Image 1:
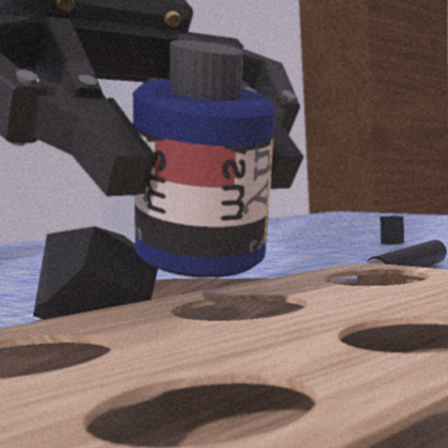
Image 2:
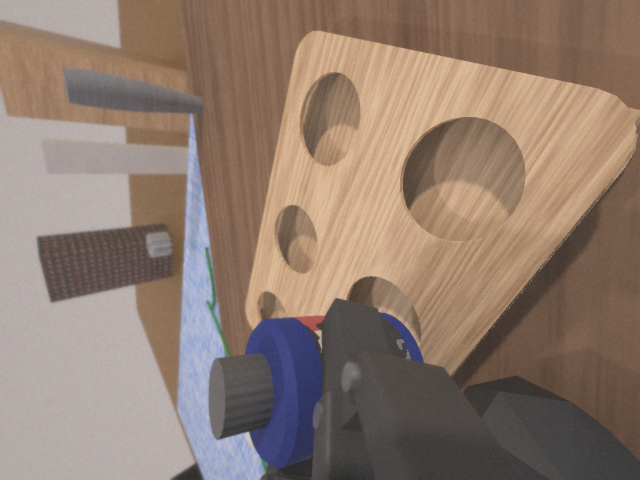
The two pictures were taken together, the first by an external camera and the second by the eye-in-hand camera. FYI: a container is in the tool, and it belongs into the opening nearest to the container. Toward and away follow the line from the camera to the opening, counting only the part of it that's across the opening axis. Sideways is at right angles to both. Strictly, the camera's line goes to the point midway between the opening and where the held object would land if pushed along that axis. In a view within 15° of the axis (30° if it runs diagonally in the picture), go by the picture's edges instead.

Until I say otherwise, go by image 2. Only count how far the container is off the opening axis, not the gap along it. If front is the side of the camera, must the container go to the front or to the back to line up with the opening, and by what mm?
To the back, 5.2 mm.
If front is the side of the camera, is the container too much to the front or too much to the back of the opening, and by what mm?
Too much to the front, 5.2 mm.
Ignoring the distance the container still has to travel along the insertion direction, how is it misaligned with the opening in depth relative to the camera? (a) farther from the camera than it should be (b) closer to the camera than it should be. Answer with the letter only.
b
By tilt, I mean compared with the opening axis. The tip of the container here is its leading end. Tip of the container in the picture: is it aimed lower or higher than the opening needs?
lower
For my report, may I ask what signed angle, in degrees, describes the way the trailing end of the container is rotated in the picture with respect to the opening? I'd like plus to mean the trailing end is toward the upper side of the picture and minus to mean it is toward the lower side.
+17°
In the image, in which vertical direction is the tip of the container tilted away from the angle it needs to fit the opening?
Down
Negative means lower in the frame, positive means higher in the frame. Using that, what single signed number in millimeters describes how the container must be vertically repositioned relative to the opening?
+15.2 mm
